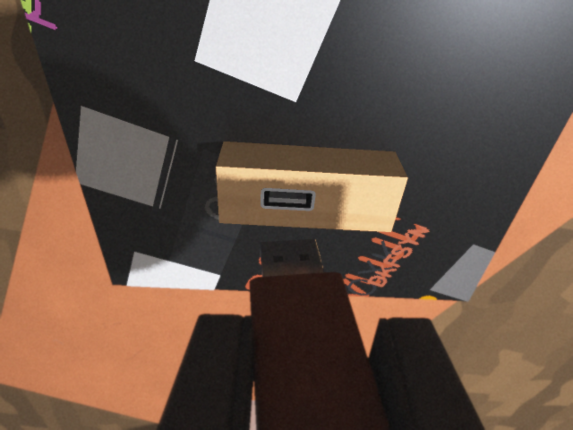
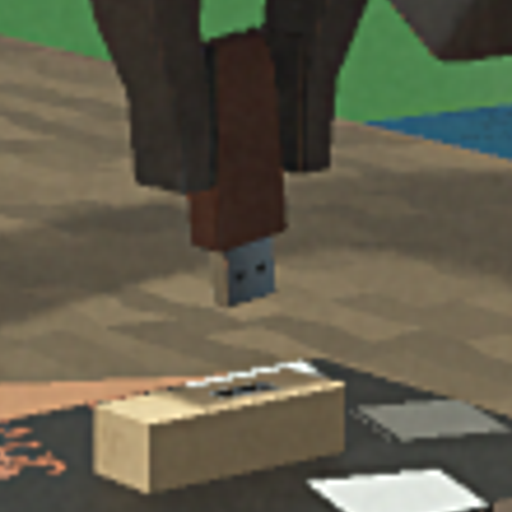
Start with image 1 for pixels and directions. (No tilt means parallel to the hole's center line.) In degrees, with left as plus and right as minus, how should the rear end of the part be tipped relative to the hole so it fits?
+7°

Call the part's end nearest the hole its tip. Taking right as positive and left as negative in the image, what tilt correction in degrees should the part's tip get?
7°

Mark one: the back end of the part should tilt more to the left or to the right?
left

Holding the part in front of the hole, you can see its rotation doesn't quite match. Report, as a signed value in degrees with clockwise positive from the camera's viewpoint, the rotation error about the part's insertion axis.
-2 degrees

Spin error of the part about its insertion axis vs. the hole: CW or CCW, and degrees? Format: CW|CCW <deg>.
CCW 2

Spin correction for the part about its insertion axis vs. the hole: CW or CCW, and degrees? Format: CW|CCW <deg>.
CW 2
